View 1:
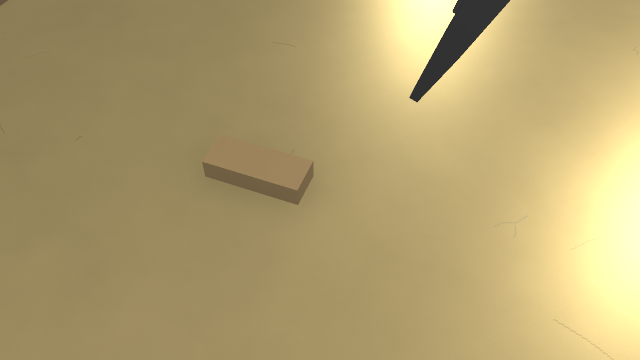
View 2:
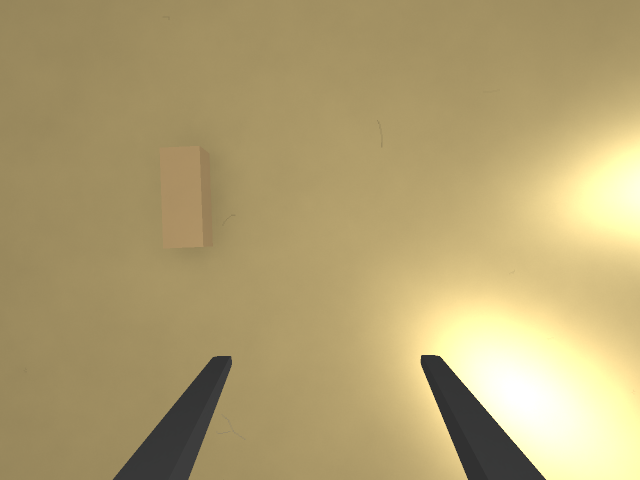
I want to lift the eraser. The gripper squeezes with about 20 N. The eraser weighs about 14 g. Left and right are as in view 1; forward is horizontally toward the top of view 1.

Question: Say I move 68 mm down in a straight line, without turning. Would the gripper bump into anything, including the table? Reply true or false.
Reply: true
